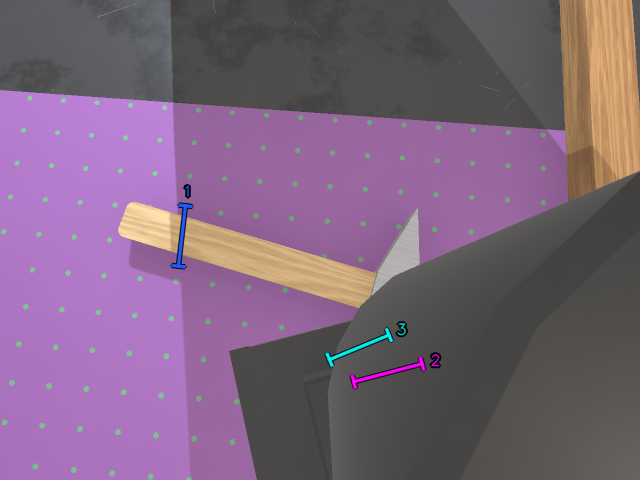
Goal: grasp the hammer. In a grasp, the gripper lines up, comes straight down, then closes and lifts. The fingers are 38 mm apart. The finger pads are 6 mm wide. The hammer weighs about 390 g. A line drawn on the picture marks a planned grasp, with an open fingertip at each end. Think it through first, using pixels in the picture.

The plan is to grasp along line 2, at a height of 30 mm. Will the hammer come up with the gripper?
Open fingertips: (353, 381) and (422, 363)
Way in: clear.
Between the pads: nothing. They close 5 mm short of it.
Answer: No.
